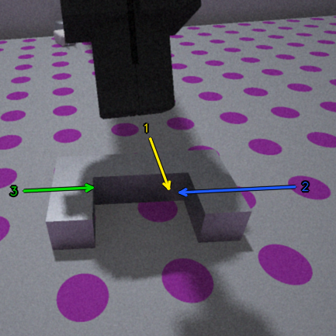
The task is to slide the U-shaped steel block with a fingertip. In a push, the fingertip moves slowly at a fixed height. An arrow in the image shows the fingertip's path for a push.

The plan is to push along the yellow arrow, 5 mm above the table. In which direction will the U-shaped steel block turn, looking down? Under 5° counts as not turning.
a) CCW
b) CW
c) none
b

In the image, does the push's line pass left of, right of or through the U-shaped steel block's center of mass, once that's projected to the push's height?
Right of it

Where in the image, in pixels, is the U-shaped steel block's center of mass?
(140, 189)

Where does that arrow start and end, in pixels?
From (150, 138) to (168, 188)
